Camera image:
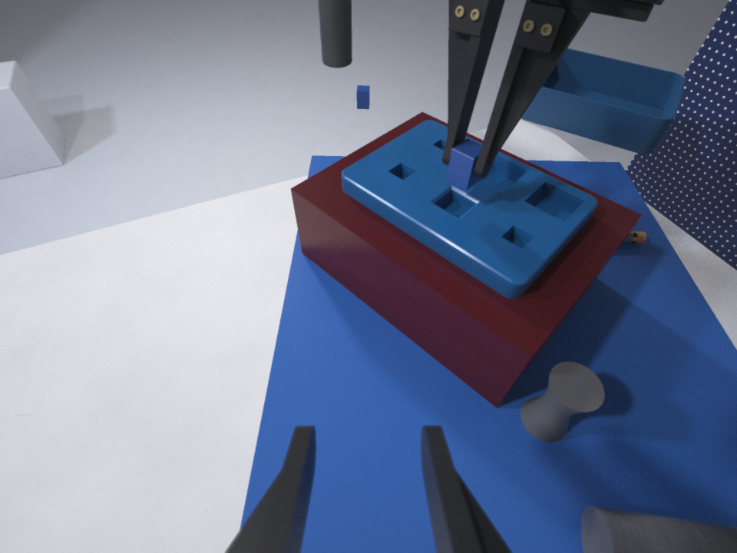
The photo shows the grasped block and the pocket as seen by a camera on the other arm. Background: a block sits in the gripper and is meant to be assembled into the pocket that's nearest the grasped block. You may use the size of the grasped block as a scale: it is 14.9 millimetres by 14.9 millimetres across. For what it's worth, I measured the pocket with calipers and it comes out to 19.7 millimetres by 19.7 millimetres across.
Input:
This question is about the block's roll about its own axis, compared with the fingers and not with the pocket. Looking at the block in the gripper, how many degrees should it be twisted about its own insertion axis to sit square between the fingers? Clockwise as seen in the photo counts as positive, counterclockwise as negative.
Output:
-5.8°
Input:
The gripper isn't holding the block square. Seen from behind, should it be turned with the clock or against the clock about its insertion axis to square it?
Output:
It should be turned against the clock.
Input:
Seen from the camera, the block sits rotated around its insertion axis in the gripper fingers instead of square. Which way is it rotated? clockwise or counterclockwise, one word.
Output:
clockwise
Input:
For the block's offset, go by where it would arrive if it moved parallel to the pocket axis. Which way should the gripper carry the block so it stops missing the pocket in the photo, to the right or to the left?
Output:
It should carry it to the left.
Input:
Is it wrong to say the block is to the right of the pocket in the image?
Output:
No
